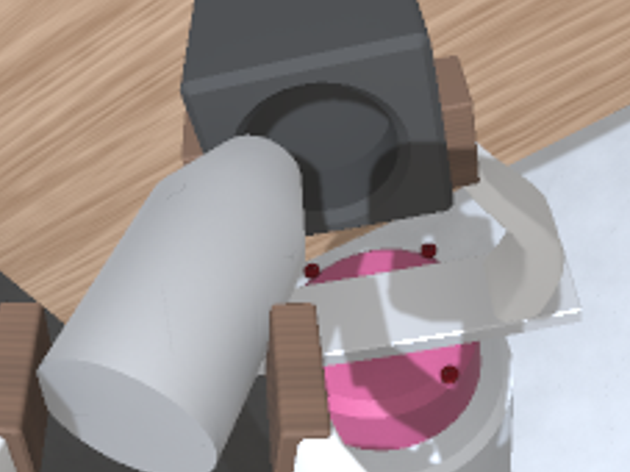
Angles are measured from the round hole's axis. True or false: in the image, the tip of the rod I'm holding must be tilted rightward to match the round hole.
False
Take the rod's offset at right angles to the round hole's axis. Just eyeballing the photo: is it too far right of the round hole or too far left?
It's too far left.
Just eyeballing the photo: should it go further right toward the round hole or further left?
It should go further right.
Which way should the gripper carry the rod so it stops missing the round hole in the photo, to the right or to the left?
It should carry it to the right.
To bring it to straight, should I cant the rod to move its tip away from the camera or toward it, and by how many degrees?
Tip away from the camera, 2.3°
